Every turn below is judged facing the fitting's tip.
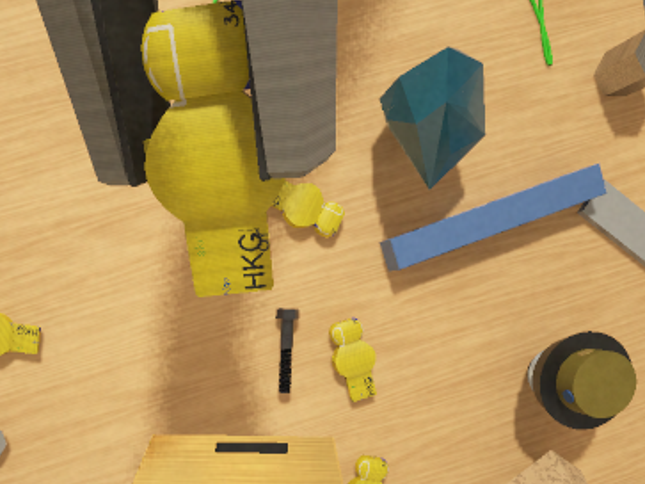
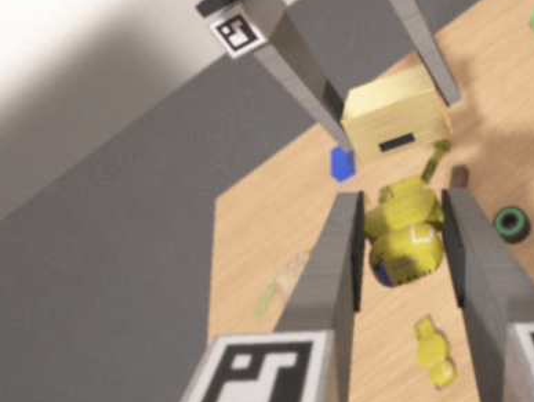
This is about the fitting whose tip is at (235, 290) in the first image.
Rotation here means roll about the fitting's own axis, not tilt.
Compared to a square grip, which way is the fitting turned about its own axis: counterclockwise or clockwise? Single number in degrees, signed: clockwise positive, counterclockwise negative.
21
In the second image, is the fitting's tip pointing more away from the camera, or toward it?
Away
